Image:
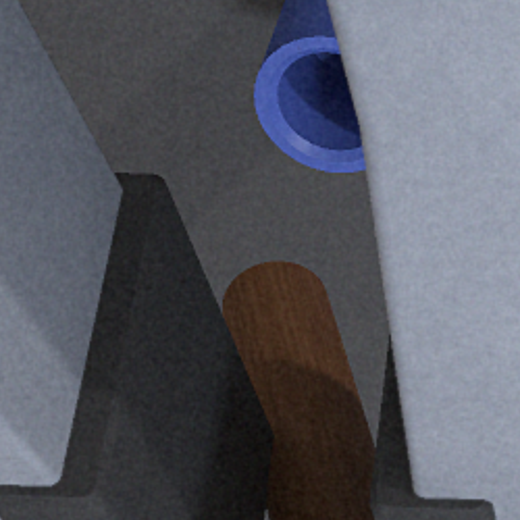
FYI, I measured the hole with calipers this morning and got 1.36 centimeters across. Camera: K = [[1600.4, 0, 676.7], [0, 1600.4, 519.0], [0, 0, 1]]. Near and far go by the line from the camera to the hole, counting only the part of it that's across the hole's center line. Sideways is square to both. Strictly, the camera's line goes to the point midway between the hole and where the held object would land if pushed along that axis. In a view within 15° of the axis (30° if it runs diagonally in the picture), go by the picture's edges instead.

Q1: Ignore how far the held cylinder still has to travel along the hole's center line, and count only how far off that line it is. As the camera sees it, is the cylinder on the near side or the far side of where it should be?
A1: the near side

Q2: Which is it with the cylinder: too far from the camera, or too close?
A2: Too close to the camera, 1.4 mm.

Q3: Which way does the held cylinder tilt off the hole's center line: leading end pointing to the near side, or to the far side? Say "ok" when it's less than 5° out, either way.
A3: far side

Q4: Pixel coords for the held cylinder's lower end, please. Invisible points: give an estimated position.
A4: (275, 305)

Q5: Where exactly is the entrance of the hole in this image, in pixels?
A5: (331, 107)

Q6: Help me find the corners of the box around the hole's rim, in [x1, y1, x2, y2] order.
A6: [275, 56, 386, 154]

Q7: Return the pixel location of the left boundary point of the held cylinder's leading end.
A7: (223, 297)

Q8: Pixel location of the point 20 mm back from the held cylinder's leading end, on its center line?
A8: (306, 421)

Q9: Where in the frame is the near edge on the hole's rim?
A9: (344, 60)

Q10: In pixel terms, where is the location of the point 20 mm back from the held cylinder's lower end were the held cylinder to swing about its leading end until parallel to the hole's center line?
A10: (239, 432)

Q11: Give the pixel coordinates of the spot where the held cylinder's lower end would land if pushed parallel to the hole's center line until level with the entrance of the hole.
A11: (335, 98)

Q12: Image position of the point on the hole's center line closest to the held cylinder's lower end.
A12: (270, 315)
